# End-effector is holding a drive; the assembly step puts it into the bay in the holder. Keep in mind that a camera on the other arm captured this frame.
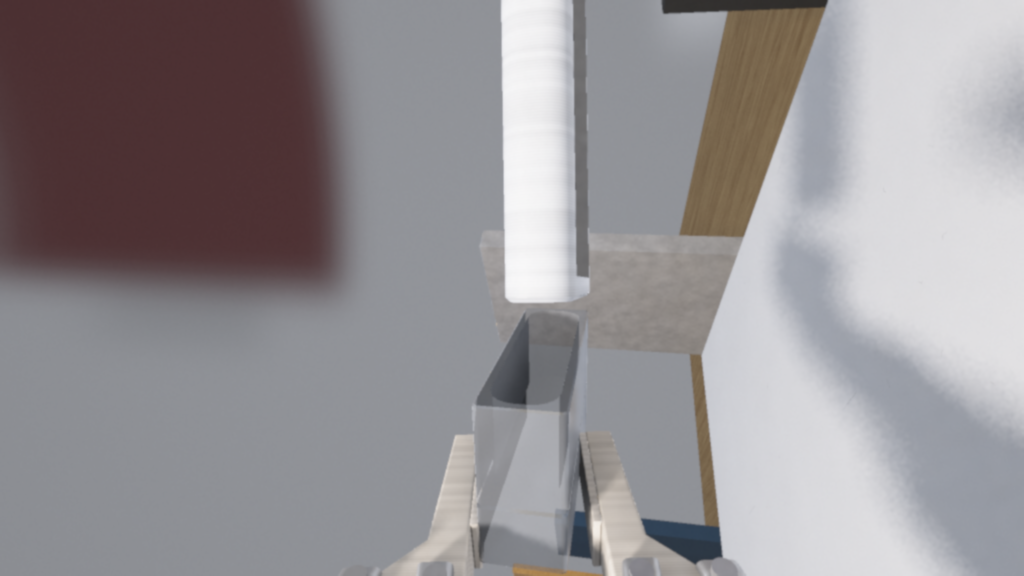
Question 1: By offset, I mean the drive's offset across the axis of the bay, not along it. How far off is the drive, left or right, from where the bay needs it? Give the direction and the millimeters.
3.2 mm right
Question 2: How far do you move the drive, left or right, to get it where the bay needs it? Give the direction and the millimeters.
3.2 mm left
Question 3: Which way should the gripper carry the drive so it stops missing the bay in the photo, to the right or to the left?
It should carry it to the left.
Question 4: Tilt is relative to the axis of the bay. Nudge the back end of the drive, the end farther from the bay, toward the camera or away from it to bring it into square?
Toward the camera
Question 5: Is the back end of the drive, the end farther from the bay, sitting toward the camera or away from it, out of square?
Away from it
